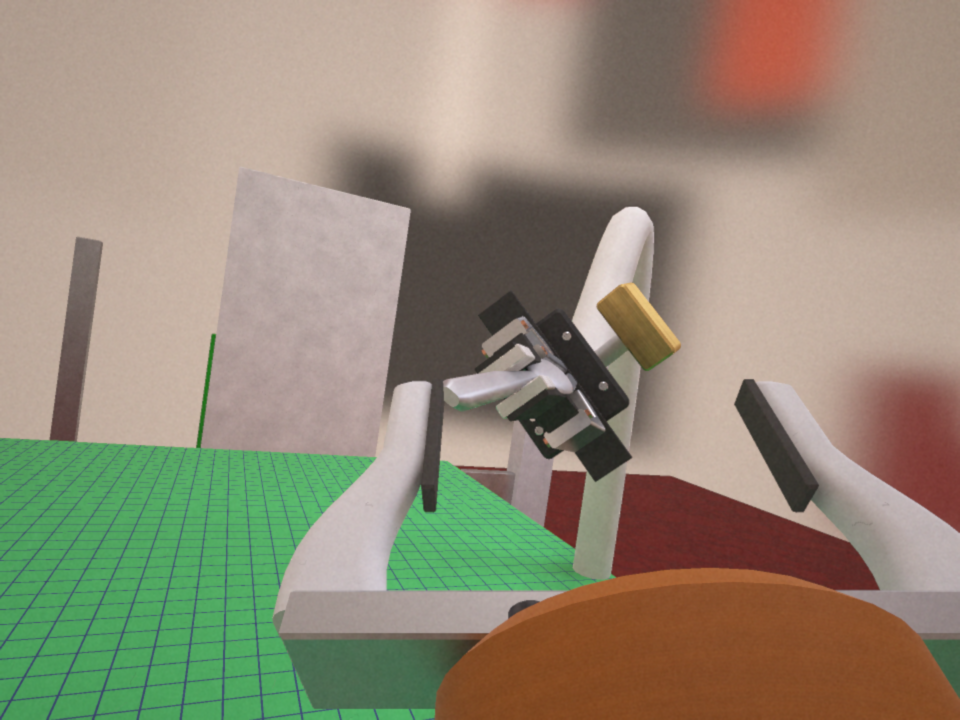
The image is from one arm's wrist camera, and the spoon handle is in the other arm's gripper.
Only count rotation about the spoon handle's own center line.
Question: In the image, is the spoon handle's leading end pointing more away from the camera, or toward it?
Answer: Toward
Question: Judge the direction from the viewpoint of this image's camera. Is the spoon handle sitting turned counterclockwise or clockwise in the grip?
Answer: Counterclockwise
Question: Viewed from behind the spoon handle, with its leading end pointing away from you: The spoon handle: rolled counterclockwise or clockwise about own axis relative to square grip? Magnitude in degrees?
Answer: Clockwise, 16°
